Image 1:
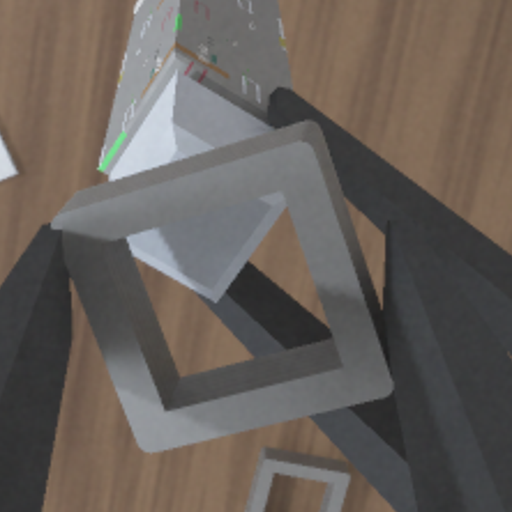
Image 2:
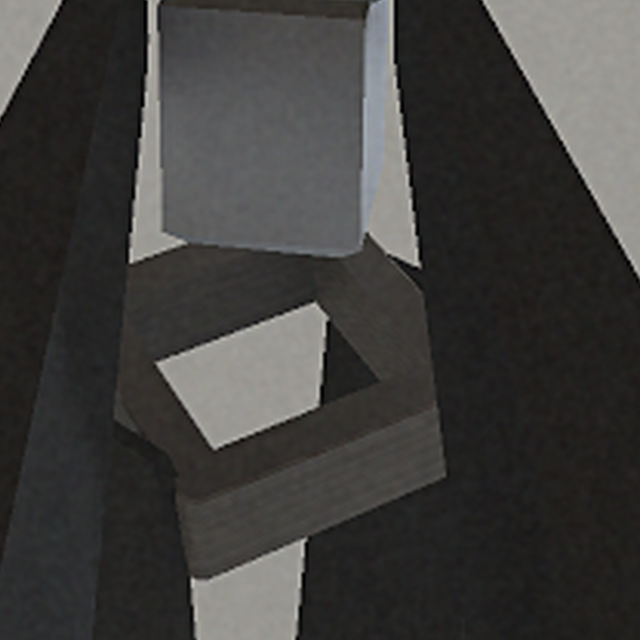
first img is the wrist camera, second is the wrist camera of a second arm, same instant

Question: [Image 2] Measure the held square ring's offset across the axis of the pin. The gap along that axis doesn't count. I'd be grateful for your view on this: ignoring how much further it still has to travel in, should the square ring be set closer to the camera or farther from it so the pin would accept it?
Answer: farther
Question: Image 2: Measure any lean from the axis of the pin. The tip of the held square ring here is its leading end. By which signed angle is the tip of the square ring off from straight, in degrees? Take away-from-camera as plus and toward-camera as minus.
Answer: -10°
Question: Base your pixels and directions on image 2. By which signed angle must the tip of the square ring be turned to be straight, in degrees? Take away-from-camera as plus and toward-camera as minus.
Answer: +10°
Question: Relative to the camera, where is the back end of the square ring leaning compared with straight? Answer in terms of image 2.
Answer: Away from the camera
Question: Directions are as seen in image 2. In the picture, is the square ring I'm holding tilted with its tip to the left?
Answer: Yes
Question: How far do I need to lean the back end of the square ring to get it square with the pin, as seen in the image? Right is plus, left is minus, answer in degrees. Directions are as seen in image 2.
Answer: -2°
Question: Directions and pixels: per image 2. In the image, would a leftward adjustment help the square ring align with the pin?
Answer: No
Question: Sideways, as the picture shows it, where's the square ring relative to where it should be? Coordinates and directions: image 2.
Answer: Too far left
